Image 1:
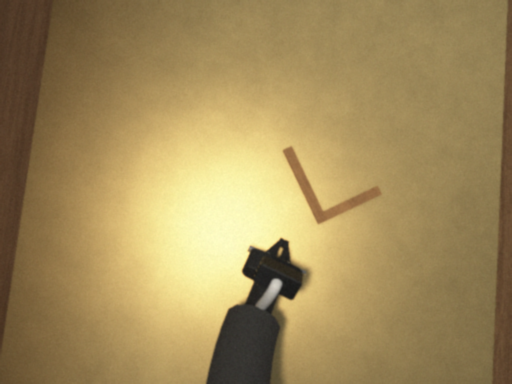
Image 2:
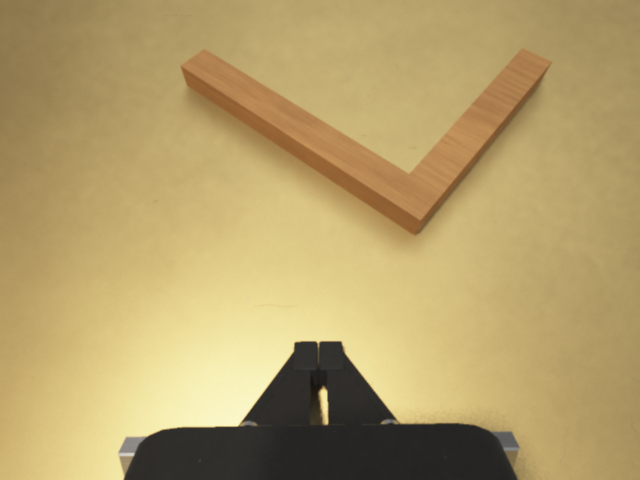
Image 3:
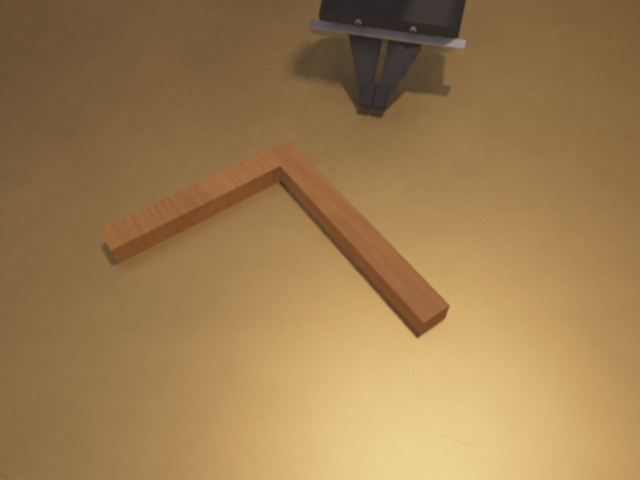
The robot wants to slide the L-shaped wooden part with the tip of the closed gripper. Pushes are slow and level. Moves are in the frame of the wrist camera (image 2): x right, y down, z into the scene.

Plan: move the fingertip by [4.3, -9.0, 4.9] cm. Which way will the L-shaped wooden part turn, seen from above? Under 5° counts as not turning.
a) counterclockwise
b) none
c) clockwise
a
